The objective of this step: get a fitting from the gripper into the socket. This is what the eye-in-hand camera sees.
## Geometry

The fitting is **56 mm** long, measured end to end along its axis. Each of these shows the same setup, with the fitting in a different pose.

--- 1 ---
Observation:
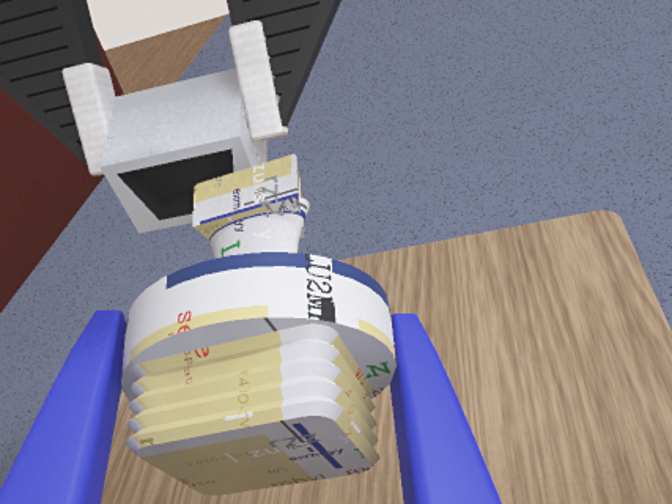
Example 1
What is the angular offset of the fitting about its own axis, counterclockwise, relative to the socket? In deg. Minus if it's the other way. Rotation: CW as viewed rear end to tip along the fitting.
7
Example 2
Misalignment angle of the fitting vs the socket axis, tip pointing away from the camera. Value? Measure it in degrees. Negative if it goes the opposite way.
-7
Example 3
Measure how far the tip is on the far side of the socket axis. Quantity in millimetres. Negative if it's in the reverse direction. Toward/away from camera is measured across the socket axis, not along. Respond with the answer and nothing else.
-6.5
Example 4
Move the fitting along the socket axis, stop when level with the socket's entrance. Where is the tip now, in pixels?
[256, 169]

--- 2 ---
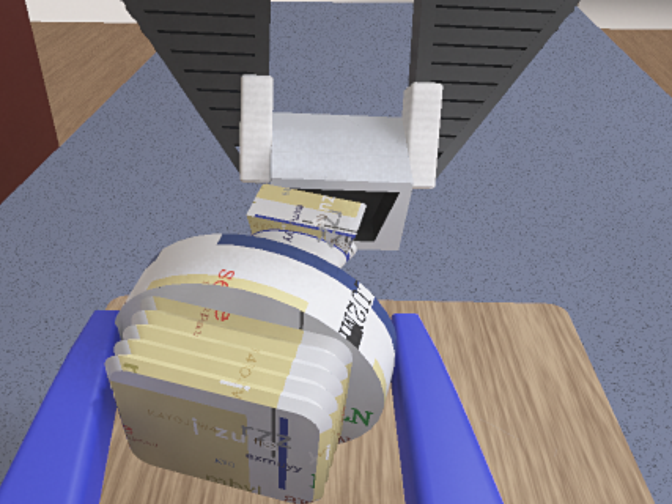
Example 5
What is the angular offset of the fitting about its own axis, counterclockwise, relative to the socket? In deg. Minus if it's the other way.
1
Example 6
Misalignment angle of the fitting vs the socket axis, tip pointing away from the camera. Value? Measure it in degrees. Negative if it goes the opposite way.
3
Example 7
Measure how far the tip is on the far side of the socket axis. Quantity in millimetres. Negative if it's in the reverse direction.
-5.5
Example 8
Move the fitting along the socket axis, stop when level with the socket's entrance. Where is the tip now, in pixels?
[312, 196]

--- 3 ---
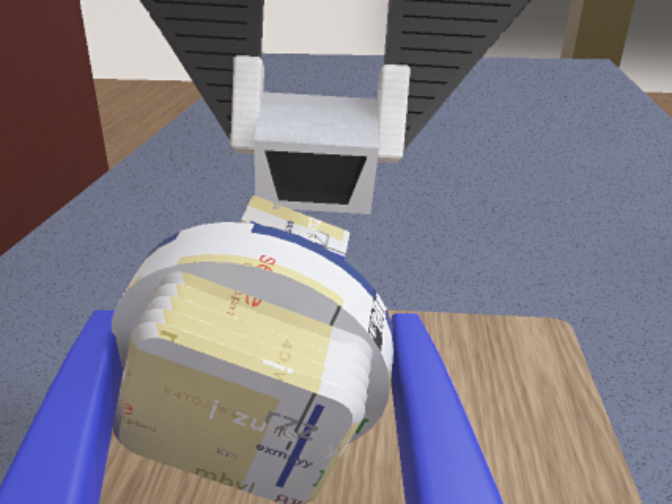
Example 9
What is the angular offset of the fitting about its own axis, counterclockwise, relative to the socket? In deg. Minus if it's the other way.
-16
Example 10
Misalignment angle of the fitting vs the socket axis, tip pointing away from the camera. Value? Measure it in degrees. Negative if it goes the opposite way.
6
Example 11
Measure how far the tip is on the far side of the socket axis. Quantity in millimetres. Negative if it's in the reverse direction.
-4.7
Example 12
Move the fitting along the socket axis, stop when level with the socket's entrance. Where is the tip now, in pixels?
[301, 159]

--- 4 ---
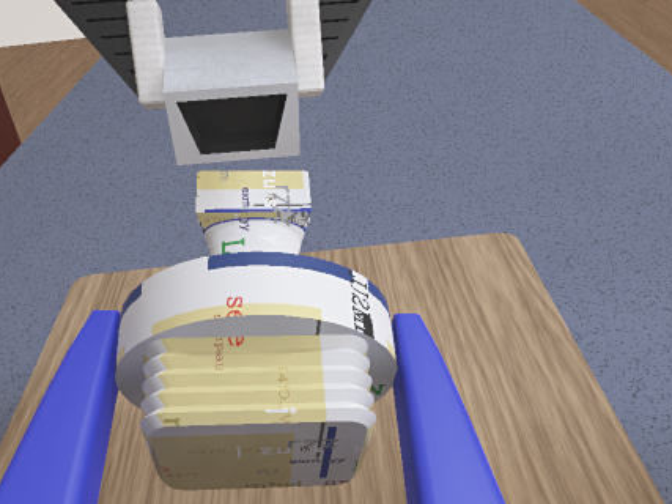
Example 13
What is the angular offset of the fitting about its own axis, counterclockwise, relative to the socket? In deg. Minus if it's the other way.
-3
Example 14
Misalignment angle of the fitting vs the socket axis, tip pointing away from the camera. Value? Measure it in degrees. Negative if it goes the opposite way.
-8
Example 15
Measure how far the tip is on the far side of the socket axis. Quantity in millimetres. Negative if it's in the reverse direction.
-3.4
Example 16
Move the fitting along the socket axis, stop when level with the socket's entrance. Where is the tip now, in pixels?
[245, 110]

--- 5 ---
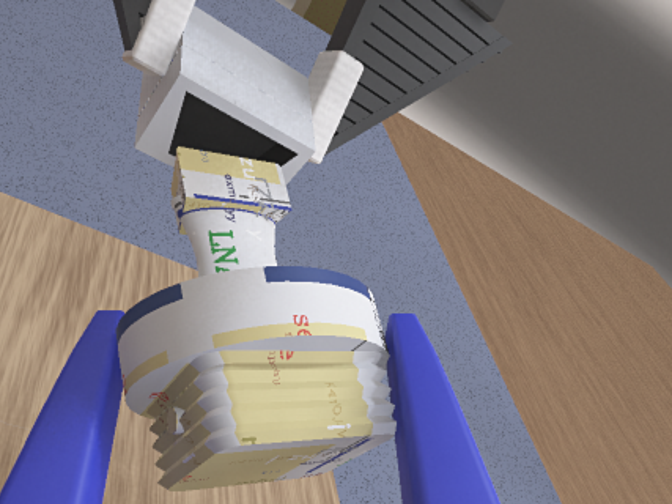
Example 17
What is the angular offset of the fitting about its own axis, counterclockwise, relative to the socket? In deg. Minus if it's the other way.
8
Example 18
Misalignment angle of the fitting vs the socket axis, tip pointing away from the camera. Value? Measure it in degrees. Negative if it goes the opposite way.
-13
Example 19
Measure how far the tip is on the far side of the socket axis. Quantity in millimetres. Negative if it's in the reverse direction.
2.0
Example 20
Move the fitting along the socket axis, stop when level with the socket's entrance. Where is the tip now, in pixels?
[218, 158]

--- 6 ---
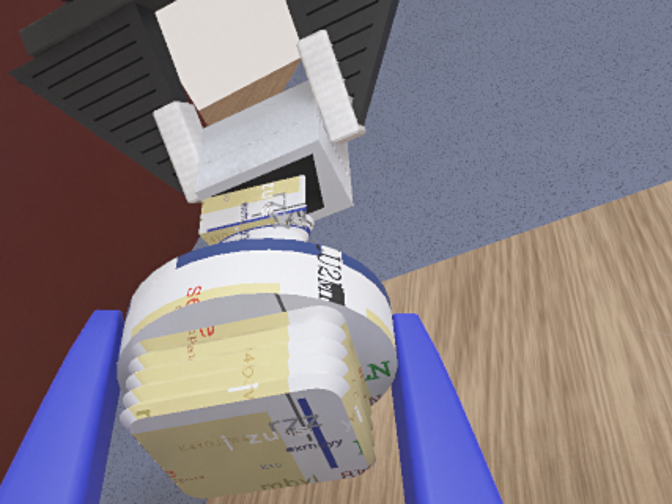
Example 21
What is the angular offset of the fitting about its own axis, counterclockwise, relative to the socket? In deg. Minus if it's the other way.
-10
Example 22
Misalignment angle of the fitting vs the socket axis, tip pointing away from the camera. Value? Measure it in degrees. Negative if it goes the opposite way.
0
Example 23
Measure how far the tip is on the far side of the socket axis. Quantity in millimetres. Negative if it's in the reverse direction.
-4.9
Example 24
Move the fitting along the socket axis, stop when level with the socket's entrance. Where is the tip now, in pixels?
[262, 179]

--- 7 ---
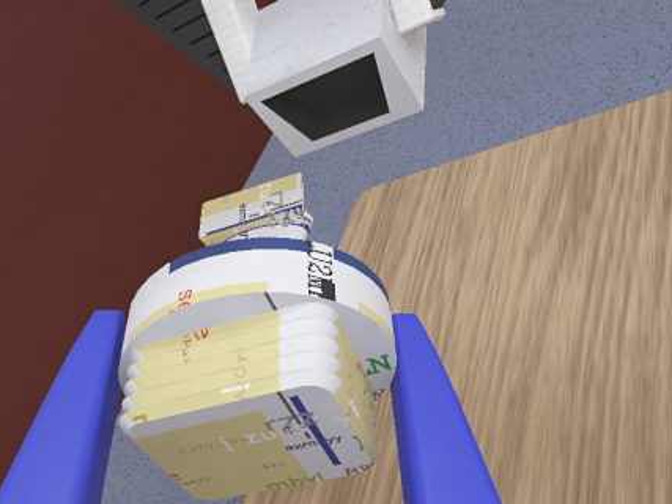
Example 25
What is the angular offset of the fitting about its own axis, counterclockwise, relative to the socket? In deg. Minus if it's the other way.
-12
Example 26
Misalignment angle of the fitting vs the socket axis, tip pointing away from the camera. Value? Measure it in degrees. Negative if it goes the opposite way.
14
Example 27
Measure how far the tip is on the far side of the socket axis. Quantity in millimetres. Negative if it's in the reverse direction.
16.0
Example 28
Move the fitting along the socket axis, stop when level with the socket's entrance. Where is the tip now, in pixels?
[270, 153]

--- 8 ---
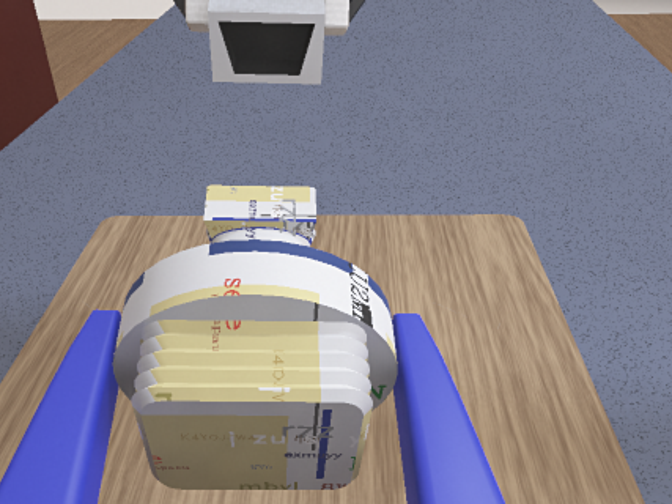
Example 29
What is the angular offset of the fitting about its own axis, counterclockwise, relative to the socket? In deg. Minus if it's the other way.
0
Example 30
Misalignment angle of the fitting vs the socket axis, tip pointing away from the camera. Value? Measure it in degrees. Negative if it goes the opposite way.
0
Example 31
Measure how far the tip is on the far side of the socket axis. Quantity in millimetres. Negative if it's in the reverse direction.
0.0
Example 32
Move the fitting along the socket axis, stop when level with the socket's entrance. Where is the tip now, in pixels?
[266, 49]
